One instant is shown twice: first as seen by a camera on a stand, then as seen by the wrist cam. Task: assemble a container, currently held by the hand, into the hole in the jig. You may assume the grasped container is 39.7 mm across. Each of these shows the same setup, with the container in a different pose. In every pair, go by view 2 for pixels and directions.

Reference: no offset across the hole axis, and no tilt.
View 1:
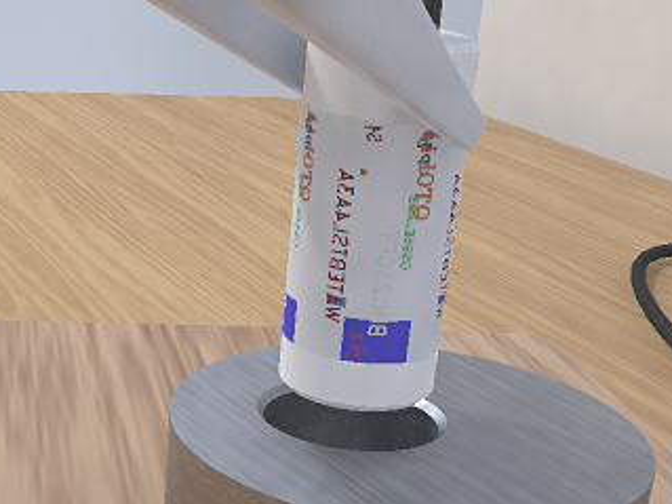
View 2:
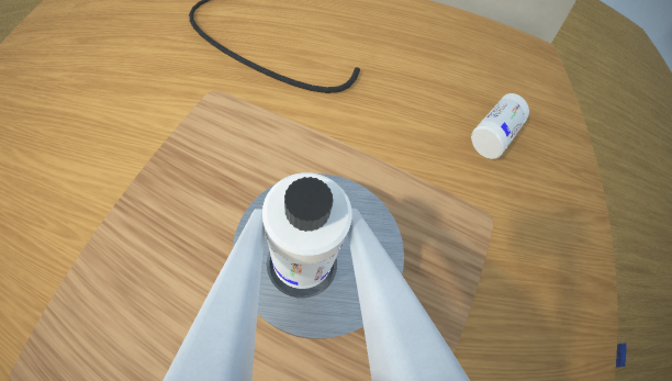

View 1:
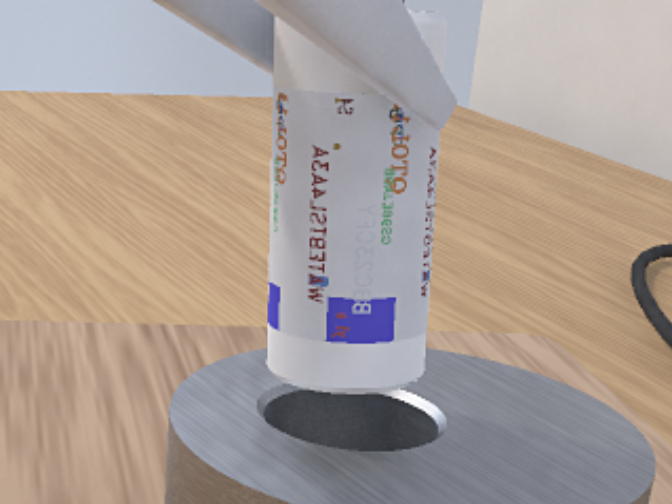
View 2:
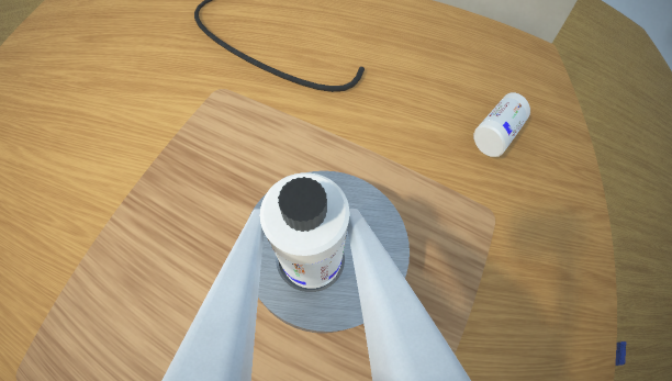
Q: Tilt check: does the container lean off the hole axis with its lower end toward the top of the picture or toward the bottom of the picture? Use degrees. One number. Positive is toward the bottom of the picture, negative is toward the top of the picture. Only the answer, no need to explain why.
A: 0
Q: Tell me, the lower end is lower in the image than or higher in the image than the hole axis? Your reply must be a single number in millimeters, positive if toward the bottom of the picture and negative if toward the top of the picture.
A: 4
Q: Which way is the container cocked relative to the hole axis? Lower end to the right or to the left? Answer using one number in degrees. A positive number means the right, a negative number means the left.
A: 5
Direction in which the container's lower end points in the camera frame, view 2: [0.09, 0.48, 0.87]

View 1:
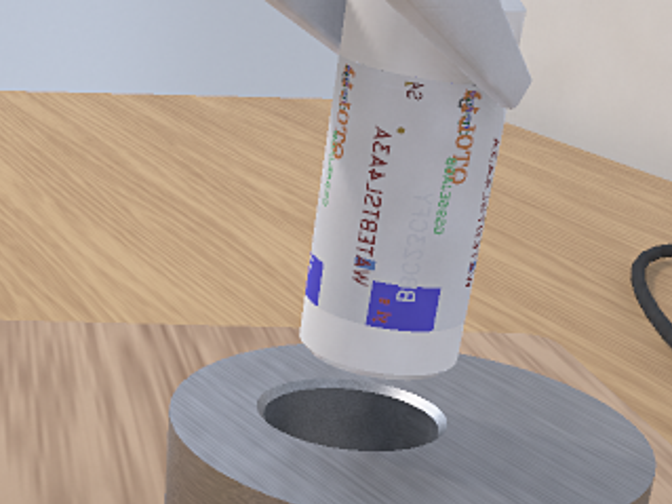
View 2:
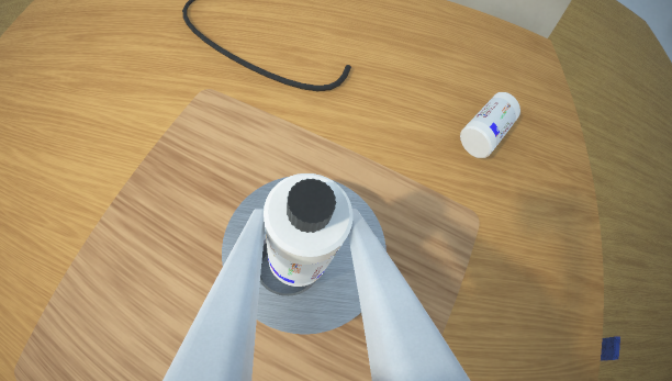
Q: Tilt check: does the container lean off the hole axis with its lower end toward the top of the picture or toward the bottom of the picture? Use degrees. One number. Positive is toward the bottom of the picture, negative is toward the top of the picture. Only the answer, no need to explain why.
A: 1
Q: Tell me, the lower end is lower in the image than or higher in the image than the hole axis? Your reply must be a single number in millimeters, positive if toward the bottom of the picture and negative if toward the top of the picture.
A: 1
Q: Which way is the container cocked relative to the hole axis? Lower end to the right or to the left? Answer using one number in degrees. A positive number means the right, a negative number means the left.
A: -2
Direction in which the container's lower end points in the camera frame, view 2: [-0.04, 0.46, 0.89]

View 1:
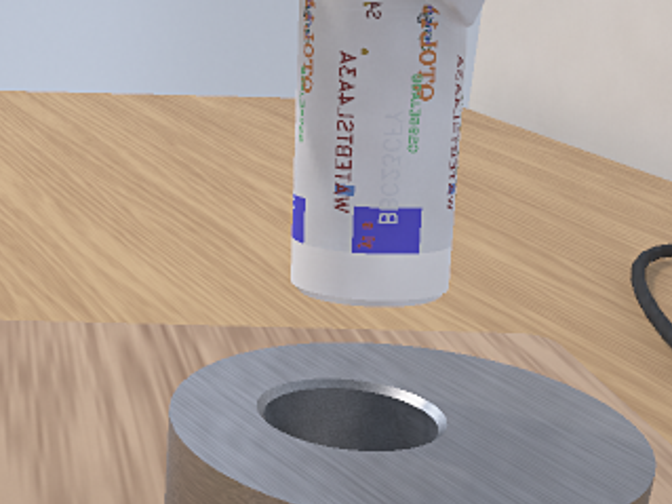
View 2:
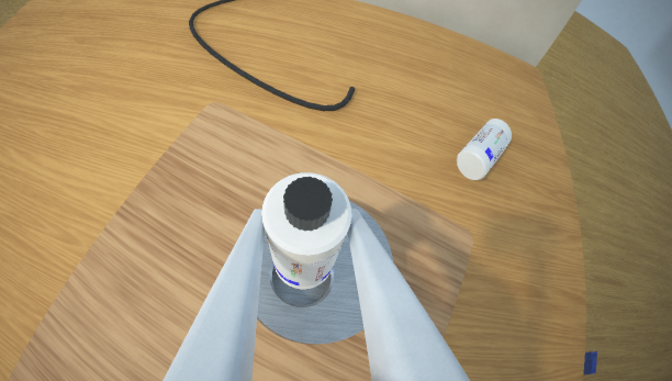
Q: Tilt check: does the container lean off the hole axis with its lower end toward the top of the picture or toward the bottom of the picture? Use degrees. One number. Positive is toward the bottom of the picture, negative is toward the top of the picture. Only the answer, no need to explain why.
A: 0
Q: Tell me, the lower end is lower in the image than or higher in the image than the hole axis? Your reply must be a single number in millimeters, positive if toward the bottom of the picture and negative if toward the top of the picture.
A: -4
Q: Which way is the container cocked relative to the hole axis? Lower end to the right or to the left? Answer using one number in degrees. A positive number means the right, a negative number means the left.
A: 5
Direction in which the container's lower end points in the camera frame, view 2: [0.01, 0.49, 0.87]
